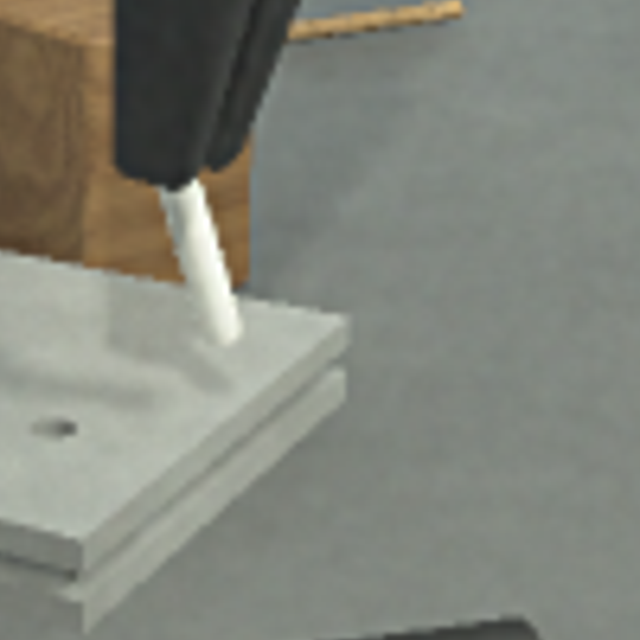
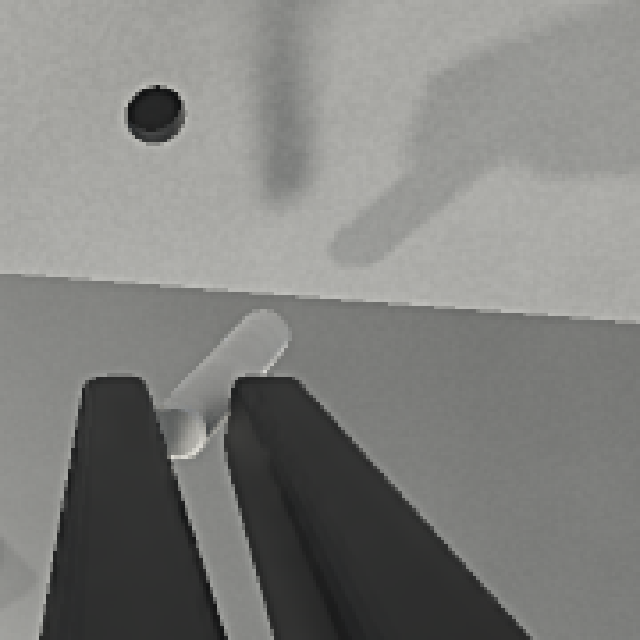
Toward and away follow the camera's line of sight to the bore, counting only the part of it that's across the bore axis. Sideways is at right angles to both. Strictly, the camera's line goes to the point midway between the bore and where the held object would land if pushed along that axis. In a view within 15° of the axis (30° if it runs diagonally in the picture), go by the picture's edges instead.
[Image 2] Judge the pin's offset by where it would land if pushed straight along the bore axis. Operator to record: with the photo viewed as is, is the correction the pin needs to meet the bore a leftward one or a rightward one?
Leftward
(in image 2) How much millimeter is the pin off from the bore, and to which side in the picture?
5 mm to the right
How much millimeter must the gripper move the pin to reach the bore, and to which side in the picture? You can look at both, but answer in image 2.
5 mm to the left
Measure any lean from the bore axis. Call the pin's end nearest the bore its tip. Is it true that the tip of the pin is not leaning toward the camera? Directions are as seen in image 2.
Yes
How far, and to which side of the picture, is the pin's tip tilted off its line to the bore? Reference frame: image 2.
16.1° to the right
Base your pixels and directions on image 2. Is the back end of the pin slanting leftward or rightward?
It slants leftward.
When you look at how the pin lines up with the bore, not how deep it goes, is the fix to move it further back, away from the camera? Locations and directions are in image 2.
No
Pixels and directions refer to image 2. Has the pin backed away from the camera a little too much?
Yes
